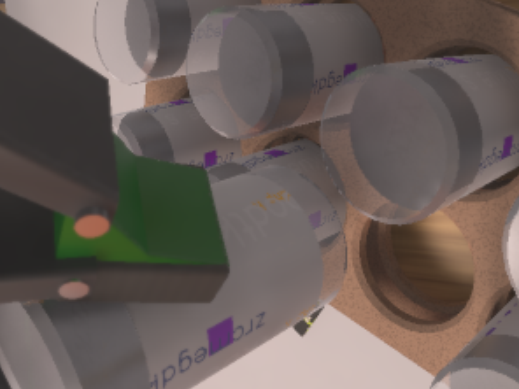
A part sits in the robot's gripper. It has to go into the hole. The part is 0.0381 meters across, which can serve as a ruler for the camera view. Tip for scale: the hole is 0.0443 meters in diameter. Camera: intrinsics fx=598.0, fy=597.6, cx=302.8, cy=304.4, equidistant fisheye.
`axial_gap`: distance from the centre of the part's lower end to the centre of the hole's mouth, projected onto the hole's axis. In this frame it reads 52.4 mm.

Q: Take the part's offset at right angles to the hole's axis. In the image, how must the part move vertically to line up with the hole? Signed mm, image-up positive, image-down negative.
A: -23.8 mm
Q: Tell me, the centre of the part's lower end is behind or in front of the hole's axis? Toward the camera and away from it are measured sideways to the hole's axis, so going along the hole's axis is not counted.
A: in front
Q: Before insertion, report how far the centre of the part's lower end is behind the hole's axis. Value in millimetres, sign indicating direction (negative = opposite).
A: -11.0
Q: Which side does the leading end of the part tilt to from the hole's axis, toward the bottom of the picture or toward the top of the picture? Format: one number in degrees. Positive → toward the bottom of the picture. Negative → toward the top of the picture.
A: 0
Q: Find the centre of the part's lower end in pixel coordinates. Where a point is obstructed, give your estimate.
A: [290, 237]
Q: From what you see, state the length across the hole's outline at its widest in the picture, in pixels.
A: 134
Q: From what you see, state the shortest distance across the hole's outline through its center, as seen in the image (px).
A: 106
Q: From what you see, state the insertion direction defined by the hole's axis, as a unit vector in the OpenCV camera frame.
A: [0.64, -0.38, 0.67]
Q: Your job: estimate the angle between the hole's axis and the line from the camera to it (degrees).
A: 37
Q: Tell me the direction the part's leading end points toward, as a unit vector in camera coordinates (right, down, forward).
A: [0.64, -0.38, 0.67]
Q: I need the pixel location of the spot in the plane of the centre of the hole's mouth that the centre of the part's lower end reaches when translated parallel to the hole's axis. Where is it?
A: [399, 188]
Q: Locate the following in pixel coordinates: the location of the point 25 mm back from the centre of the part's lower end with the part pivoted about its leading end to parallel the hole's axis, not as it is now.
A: [217, 271]
